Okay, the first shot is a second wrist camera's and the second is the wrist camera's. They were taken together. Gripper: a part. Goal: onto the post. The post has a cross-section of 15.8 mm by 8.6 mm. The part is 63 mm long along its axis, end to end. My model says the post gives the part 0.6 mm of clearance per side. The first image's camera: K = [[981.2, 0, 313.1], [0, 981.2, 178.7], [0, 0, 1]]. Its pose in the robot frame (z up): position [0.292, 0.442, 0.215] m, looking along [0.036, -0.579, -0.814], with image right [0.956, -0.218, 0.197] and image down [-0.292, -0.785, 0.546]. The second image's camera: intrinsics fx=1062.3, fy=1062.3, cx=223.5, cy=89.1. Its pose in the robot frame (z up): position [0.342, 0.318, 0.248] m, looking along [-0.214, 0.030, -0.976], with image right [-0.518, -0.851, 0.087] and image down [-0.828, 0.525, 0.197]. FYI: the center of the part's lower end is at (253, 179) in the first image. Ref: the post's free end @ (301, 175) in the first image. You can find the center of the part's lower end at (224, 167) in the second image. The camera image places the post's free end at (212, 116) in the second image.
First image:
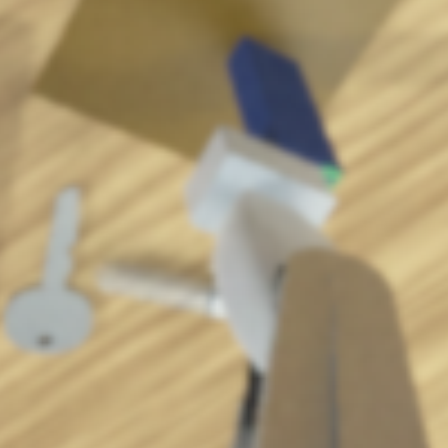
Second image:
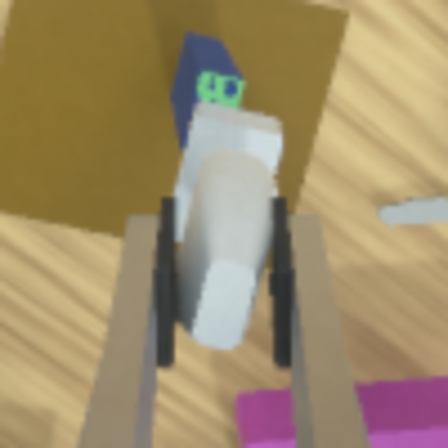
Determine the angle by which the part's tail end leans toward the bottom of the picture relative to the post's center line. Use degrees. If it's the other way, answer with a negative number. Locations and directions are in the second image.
1
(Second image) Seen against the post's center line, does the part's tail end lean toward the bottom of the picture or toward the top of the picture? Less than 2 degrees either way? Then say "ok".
ok
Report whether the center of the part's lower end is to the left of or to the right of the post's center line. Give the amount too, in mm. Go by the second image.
2 mm right
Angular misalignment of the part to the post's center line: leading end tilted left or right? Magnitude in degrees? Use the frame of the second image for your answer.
5 degrees right
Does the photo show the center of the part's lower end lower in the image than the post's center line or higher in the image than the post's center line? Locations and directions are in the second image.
Lower
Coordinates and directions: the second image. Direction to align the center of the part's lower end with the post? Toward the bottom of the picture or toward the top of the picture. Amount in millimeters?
10 mm up
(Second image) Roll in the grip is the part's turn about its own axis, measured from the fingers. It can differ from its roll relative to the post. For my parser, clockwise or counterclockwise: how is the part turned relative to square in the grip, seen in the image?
clockwise
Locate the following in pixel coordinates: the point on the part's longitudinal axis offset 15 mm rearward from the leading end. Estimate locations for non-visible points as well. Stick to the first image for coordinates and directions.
(265, 217)
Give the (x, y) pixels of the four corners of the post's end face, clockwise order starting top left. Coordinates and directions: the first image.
(279, 144), (344, 173), (321, 204), (257, 177)
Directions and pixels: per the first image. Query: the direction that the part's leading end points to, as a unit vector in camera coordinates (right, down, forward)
[-0.21, -0.47, 0.86]
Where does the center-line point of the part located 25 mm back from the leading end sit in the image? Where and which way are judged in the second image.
(224, 210)
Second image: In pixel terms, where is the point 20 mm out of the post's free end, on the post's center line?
(221, 142)
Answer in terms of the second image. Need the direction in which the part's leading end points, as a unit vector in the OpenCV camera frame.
[0.00, -0.21, 0.98]
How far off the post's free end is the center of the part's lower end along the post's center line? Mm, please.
1 mm
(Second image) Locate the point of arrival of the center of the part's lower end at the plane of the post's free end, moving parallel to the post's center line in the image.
(223, 165)
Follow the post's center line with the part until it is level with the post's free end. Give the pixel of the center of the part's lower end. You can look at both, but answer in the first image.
(252, 176)
